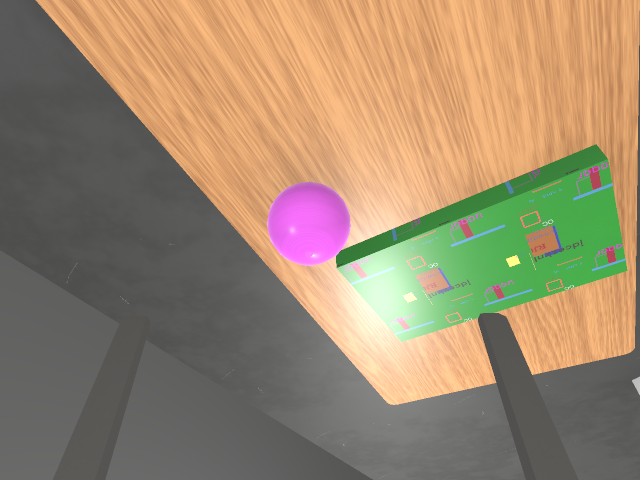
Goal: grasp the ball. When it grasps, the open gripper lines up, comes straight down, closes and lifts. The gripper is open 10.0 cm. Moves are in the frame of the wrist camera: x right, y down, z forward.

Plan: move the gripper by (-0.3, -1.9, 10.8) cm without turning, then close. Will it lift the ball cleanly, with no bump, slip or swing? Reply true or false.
false

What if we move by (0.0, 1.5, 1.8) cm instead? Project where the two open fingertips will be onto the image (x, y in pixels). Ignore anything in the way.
(169, 354) and (460, 351)

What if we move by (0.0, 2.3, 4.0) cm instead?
(187, 360) and (443, 357)

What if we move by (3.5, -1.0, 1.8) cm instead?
(271, 280) and (562, 277)

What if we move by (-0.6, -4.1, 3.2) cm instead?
(165, 195) and (433, 193)

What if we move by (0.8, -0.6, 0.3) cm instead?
(179, 298) and (501, 295)

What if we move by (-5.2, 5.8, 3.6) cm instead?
(47, 454) and (309, 450)

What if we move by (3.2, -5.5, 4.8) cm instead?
(272, 163) and (516, 162)
